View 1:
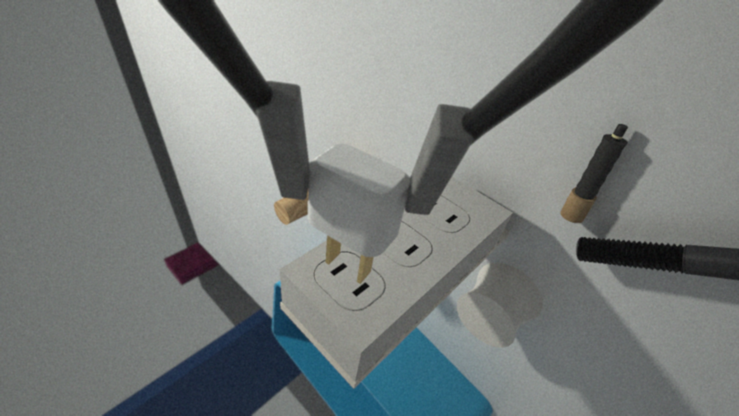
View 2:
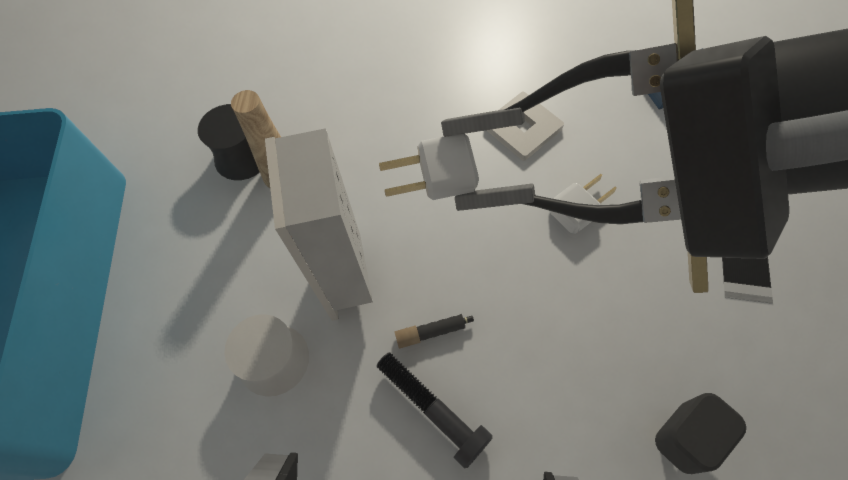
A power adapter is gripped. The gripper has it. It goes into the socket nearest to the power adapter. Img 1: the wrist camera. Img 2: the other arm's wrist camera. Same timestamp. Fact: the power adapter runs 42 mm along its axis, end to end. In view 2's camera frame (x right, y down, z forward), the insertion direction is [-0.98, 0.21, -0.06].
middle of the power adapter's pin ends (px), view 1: [347, 268]
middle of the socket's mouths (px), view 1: [349, 279]
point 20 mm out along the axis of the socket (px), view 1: [354, 244]
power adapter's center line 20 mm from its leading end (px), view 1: [353, 225]
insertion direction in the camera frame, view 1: [-0.12, 0.74, 0.66]
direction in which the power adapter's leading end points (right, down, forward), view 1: [-0.12, 0.74, 0.67]
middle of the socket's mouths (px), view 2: [339, 187]
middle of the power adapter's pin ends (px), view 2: [382, 180]
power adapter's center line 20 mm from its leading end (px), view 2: [425, 171]
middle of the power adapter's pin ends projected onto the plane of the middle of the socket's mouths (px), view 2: [338, 189]
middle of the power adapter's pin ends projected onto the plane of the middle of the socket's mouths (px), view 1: [343, 302]

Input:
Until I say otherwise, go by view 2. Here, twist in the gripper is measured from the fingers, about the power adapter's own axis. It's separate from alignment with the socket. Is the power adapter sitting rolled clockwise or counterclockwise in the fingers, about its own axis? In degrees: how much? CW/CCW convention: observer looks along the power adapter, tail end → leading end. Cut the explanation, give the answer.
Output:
30° clockwise

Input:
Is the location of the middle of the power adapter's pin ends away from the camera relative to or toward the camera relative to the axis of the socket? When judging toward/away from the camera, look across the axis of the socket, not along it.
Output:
toward

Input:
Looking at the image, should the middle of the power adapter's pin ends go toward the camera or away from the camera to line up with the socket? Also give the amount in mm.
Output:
11 mm away

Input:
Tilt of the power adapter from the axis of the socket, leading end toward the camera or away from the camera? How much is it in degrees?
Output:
0°

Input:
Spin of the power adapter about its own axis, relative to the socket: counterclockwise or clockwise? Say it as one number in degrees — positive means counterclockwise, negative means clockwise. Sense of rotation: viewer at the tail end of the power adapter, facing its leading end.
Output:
12

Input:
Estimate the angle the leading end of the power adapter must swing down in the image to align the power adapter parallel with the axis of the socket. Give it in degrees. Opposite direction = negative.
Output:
0
